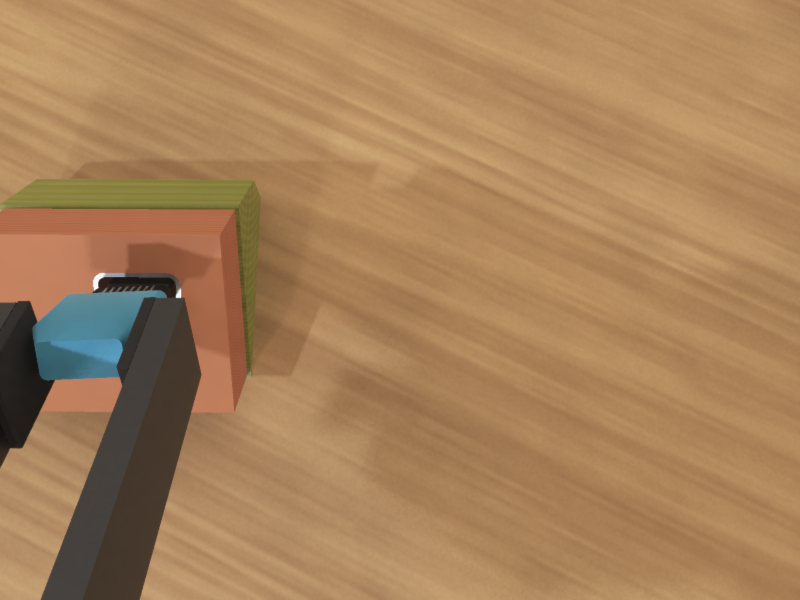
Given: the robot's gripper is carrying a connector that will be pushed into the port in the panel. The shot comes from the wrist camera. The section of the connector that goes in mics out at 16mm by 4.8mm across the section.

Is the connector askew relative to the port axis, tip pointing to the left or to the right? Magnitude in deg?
2 deg left
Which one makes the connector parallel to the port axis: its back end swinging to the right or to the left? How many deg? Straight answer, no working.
2 deg left
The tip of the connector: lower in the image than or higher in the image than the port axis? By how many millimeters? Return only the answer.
1 mm lower
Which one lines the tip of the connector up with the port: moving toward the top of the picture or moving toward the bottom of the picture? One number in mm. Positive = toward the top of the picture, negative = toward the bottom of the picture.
1
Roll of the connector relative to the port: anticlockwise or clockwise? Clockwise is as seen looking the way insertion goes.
Anticlockwise
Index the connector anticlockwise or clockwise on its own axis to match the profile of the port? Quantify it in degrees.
2 deg clockwise
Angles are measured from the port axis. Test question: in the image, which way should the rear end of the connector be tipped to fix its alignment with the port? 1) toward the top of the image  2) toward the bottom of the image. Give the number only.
2
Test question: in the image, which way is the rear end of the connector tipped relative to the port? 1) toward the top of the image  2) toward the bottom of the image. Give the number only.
1
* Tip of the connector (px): (133, 297)
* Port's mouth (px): (137, 288)
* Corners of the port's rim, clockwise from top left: (96, 276), (175, 277), (177, 300), (100, 299)
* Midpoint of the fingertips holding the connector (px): (99, 337)
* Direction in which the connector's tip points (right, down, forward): [-0.03, -0.32, 0.95]
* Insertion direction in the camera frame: [0.00, -0.40, 0.92]
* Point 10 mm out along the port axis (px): (123, 308)
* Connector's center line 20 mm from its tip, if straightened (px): (102, 339)
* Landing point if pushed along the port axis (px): (136, 292)
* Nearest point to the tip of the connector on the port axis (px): (134, 293)
